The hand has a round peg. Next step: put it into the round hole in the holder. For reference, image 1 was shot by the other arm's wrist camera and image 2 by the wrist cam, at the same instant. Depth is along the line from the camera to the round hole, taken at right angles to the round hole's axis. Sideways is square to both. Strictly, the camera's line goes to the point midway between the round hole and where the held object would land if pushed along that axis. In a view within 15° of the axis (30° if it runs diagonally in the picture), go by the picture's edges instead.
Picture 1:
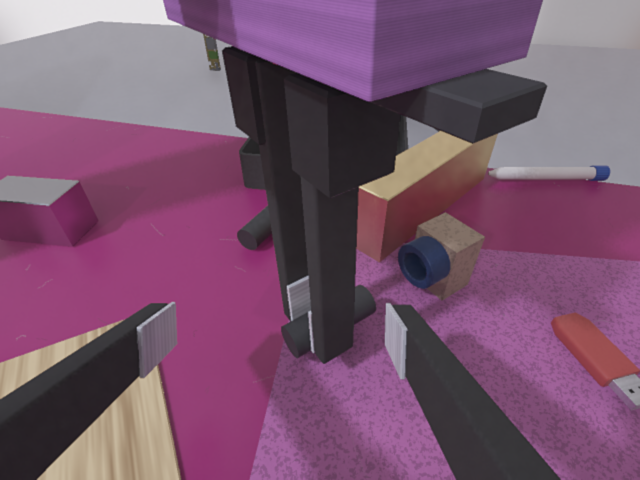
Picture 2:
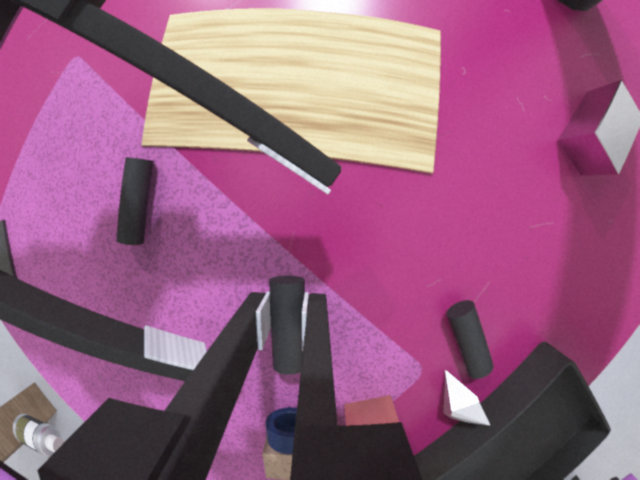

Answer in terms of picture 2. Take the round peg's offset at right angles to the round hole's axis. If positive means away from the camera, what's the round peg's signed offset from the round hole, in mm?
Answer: +5 mm

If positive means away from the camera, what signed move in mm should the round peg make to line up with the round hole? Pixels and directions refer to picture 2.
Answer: -5 mm
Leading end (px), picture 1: (365, 299)
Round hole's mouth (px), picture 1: (414, 267)
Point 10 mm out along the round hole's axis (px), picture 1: (400, 274)
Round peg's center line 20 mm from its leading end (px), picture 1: (332, 317)
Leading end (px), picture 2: (289, 366)
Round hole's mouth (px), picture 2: (289, 421)
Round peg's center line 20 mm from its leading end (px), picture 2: (287, 329)
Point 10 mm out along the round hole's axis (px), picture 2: (288, 406)
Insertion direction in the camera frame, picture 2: [-0.01, 0.99, 0.14]
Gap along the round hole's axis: 3.2 cm
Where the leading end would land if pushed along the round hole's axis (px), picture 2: (291, 415)
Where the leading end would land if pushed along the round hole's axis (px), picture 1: (412, 273)
